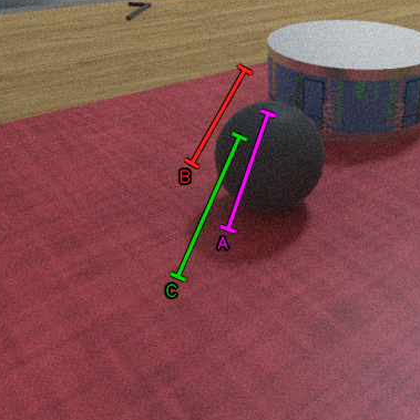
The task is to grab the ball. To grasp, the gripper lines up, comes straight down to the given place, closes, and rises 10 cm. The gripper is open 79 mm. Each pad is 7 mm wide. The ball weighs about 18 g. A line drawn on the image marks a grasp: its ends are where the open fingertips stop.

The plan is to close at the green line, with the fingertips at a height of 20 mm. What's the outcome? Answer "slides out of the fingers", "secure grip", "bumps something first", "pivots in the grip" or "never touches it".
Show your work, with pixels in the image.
Open fingertips: (177, 276) and (239, 136)
Way in: a finger hits the ball at (245, 114).
Answer: bumps something first
